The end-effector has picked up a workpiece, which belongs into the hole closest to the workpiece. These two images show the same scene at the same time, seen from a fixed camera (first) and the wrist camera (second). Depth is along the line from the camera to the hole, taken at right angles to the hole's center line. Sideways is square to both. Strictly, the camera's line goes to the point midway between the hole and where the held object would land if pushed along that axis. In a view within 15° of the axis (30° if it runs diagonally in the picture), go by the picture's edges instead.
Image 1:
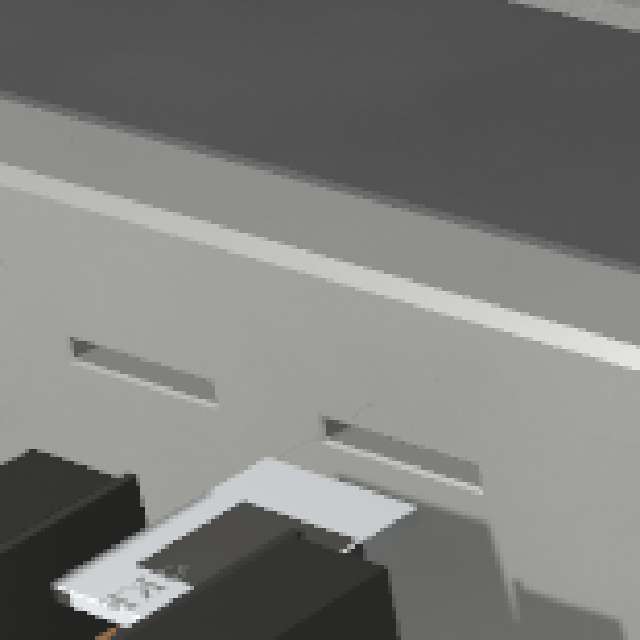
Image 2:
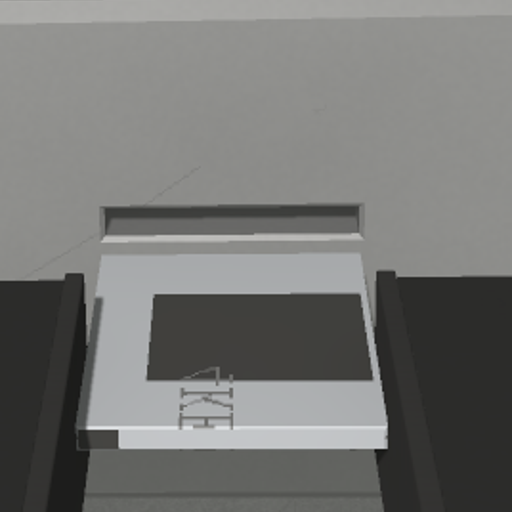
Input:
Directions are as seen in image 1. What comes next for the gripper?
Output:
It's lined up and straight, so push it straight in.
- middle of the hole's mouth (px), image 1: (399, 453)
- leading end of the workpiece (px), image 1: (344, 489)
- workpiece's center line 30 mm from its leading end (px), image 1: (140, 611)
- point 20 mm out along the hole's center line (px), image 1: (269, 531)
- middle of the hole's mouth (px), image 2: (231, 223)
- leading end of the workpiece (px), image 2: (230, 263)
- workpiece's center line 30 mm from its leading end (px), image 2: (230, 425)
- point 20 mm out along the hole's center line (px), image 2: (232, 315)
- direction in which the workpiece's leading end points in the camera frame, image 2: [0.06, -0.38, 0.92]
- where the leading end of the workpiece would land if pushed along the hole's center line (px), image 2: (230, 226)
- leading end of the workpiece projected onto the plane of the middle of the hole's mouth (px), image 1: (398, 456)
